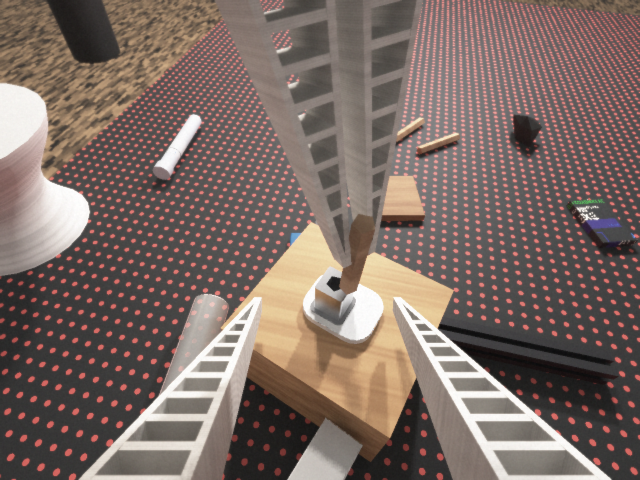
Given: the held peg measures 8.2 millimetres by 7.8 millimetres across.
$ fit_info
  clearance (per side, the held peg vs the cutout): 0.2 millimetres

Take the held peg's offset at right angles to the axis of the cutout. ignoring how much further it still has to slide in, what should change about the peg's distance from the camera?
make it farther
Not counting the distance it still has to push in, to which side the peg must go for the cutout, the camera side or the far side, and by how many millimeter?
To the far side, 3.3 mm.
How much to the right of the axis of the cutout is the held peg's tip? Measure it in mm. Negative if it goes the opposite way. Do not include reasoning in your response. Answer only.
6.1
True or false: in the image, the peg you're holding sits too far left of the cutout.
False
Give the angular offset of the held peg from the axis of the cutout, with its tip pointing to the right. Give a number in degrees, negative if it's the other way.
-1
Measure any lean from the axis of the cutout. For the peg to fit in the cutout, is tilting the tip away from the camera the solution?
No
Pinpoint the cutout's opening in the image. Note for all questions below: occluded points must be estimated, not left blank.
[335, 283]
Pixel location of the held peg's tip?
[348, 286]
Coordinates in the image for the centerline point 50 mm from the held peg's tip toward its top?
[363, 227]
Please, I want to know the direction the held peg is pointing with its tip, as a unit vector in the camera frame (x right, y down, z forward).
[-0.02, 0.53, 0.85]
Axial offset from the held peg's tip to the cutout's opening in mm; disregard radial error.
4.5 mm
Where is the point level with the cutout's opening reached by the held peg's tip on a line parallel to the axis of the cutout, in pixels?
[347, 291]
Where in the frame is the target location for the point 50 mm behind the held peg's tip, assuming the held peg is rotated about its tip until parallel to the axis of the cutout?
[361, 211]
